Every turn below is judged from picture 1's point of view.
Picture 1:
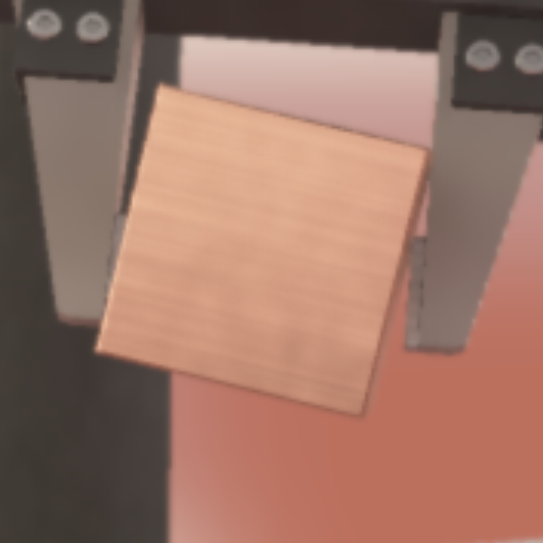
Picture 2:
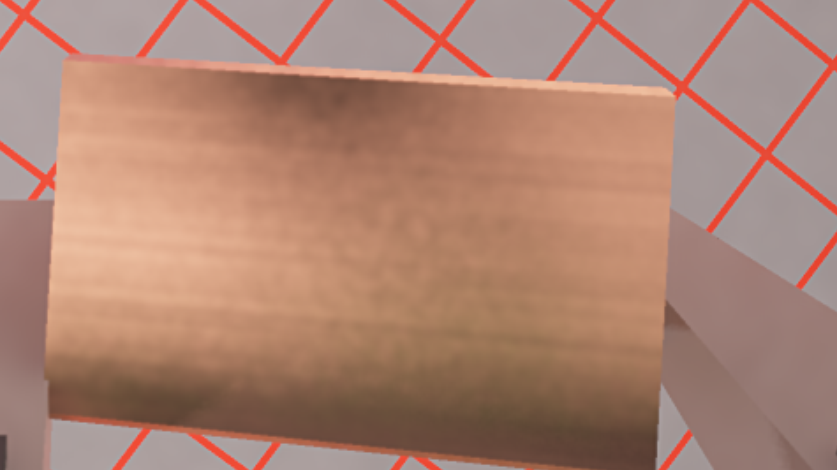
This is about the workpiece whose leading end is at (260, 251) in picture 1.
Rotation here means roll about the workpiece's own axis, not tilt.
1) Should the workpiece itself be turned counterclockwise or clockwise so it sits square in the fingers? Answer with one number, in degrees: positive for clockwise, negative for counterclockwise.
-9
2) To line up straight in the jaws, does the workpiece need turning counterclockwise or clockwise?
Counterclockwise
